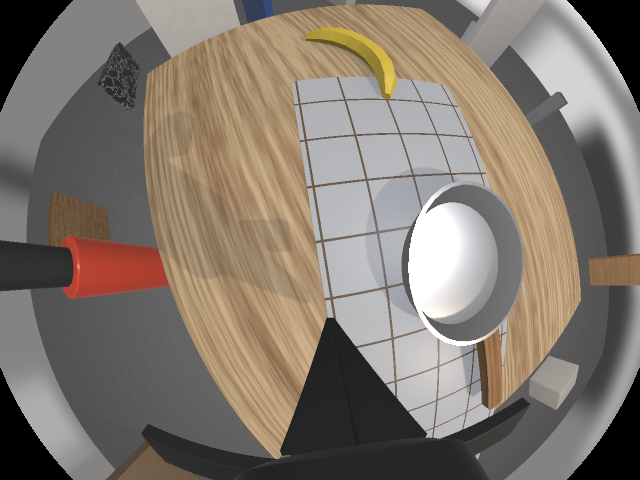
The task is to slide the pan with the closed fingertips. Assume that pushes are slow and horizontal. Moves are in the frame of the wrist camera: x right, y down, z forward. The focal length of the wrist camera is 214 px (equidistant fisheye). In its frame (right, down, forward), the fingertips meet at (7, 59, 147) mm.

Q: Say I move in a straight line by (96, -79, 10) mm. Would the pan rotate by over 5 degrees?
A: Yes.

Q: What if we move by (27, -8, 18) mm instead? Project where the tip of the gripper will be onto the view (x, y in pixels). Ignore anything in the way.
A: (363, 303)

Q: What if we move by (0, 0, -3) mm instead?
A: (330, 323)
